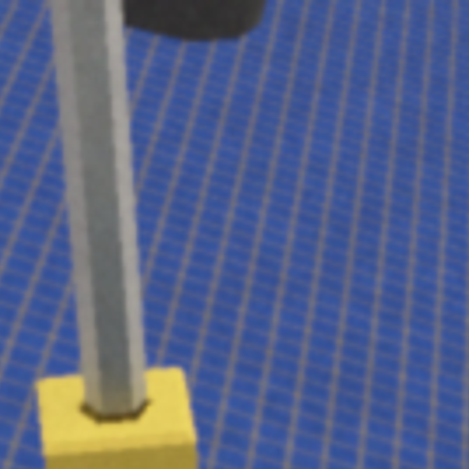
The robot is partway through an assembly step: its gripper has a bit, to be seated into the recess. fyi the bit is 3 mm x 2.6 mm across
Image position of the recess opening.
[114, 404]
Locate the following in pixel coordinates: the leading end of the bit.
[116, 401]
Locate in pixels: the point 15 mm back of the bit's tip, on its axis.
[93, 104]
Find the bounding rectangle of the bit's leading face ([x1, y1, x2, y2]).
[86, 386, 145, 417]
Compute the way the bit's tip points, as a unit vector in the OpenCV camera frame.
[0.01, 0.75, 0.67]
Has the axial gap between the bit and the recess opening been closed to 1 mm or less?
yes
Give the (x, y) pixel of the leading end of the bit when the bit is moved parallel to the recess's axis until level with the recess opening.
[116, 404]
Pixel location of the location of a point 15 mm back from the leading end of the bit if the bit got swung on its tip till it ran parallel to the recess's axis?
[93, 104]
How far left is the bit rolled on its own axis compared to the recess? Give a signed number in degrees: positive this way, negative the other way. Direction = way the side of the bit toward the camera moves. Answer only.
0
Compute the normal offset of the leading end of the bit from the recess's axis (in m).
0.0001 m
